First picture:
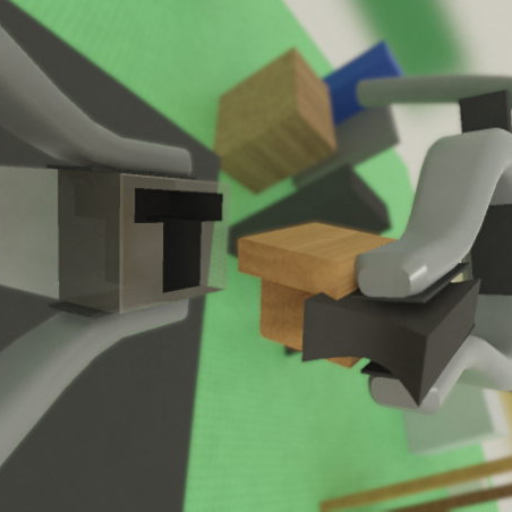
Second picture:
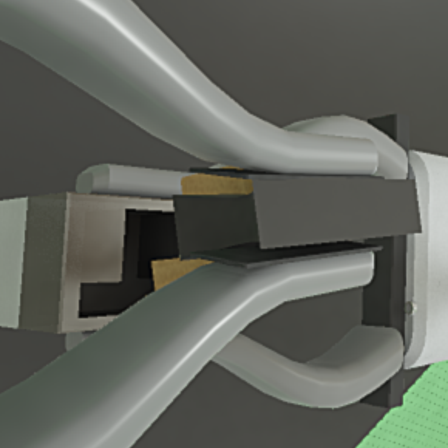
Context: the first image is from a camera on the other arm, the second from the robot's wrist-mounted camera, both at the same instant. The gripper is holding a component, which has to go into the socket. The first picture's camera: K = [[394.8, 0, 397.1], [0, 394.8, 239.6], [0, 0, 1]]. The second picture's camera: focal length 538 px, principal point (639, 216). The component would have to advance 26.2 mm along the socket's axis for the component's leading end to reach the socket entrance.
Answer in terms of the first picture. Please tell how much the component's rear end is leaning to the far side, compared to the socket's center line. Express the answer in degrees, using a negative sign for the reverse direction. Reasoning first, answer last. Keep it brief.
Tip at (276, 279)
30 mm back along its center line: (404, 316)
If it were straight, that would be at (408, 301)
The difference has a component of 1.1 px to the near side
At about 1.74 px/mm, that's 1.1 / 1.74 = 0.6 mm
Its rear end leans asin(0.6 / 30) = 1° that way, so its tip points to the far side
Final answer: -1
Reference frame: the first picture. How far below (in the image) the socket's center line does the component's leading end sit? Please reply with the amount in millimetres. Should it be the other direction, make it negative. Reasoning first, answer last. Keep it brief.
Tip at (276, 279), socket at (183, 240)
Gap along the axis ≈ 26.2 mm
Pushed straight in, it lands at (186, 264)
Its miss has a component of 22.9 px toward the bottom of the picture
Scale that way ≈ 4.29 px/mm
Offset = 22.9 / 4.29 = 5.3 mm
Final answer: 5.3
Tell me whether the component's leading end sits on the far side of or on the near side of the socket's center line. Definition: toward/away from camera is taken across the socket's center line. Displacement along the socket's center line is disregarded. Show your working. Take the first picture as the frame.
The first picture: tip at (276, 279), socket at (183, 240)
The second picture: tip at (212, 232), socket at (151, 261)
Let g be the gap along the axis, d the offset away from the first picture's camera, and s the offset downward in the first picture
s ≈ 5.3 mm
In the first picture it looks 18.5 mm out along the axis: 0.65 g + 0.76 d - 0.03 s = 18.5
In the second picture it looks 9.0 mm out along the axis: 0.38 g - 0.91 d + 0.2 s = 9.0
Solving: g = 26.1 mm, d = 2.2 mm
Final answer: far side
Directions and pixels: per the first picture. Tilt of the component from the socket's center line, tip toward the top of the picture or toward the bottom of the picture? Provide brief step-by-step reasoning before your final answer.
Tip at (276, 279)
30 mm back along its center line: (404, 316)
If it were straight, that would be at (408, 301)
The difference has a component of 14.7 px toward the bottom of the picture
At about 5.48 px/mm, that's 14.7 / 5.48 = 2.7 mm
Its rear end leans asin(2.7 / 30) = 5° that way, so its tip points toward the top of the picture
Final answer: up
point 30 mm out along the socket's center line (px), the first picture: (289, 255)
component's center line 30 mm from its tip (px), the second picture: (312, 215)
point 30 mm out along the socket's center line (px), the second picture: (227, 260)
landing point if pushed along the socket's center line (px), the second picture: (147, 235)
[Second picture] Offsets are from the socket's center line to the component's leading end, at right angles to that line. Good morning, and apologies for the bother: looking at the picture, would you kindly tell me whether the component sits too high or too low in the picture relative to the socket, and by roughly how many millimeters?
Too high, by 5.7 mm
